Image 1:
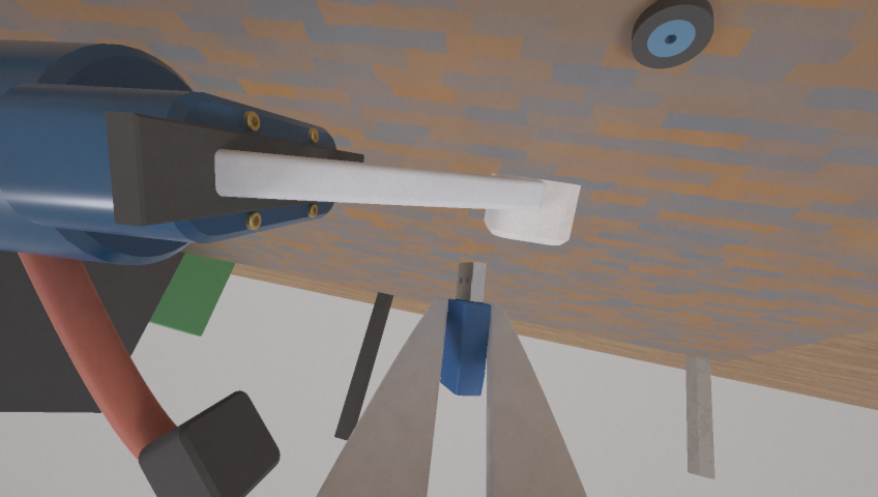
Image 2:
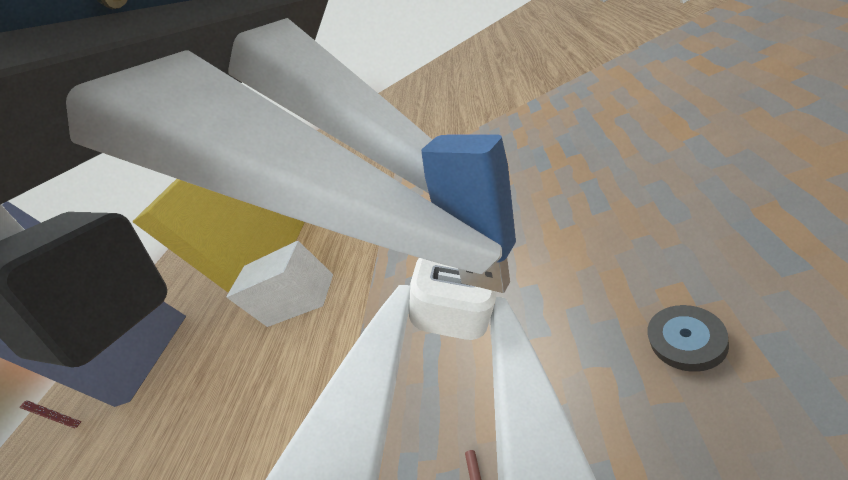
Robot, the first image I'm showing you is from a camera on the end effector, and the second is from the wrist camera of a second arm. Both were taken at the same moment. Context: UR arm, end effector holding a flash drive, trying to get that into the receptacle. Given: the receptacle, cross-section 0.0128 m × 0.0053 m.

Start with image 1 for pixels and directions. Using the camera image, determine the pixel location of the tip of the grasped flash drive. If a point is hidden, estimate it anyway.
(472,263)
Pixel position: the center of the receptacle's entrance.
(521,235)
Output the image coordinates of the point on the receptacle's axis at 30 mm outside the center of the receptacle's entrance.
(502,332)
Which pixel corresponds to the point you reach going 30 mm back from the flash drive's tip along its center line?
(462,360)
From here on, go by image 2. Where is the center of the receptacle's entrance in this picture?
(453,276)
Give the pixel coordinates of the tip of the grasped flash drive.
(485,282)
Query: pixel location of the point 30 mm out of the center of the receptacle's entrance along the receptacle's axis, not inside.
(467,195)
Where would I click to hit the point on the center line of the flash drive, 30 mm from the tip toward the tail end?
(467,180)
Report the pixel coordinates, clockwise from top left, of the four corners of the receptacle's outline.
(434,266), (475,273), (473,286), (431,278)
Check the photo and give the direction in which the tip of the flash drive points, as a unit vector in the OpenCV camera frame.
[0.22, 0.79, 0.57]
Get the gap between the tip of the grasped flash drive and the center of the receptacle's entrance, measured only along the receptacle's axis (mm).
12 mm
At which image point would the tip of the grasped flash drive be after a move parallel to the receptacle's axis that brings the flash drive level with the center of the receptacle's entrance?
(478,311)
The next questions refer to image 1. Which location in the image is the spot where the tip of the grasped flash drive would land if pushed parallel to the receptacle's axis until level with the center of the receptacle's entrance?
(479,225)
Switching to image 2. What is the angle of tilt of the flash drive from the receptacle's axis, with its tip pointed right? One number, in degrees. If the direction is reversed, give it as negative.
+17.3
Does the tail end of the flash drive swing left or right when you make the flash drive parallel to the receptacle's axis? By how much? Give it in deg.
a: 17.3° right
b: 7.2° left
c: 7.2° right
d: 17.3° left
a
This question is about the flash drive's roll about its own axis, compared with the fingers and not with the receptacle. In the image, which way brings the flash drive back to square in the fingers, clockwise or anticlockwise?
anticlockwise
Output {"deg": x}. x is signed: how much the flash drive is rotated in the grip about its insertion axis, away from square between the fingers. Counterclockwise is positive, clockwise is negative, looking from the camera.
{"deg": -20.4}
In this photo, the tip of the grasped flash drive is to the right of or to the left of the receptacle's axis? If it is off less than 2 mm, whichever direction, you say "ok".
Right
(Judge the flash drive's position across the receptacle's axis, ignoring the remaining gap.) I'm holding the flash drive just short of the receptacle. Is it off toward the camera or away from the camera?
It's off toward the camera.
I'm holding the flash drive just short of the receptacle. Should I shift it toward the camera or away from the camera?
I should shift it away from the camera.
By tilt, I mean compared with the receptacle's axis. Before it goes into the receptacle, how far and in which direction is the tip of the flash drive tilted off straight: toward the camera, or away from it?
1.9° toward the camera
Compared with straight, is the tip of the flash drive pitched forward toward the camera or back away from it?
The tip is pitched forward toward the camera.
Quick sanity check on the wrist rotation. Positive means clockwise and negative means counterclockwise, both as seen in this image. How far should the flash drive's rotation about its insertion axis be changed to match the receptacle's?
-20.2°
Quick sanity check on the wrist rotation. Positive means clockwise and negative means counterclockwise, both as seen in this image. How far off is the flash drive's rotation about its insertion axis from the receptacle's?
20.2°
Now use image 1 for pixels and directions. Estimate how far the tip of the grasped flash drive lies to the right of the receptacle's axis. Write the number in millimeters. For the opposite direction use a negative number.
-13
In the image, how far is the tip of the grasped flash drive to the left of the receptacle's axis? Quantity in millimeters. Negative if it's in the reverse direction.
+13
